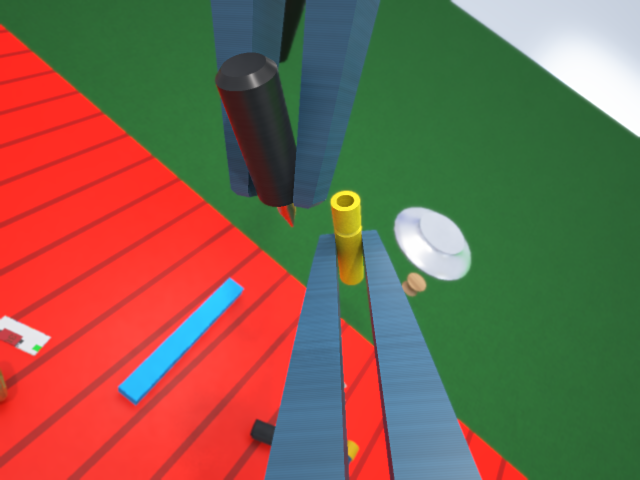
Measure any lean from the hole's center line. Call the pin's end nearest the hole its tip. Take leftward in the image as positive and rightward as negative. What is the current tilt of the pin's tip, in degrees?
-2°
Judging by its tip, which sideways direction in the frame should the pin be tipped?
Left
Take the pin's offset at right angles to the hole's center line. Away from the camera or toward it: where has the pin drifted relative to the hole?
Toward it
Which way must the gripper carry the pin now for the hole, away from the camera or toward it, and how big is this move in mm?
Away from the camera, 9.8 mm.
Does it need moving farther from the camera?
Yes.
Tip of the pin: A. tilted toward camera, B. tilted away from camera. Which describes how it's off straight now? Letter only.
B
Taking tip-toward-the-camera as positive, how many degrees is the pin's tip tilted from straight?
-3 degrees
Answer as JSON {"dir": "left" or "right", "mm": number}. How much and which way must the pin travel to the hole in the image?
{"dir": "right", "mm": 18.4}
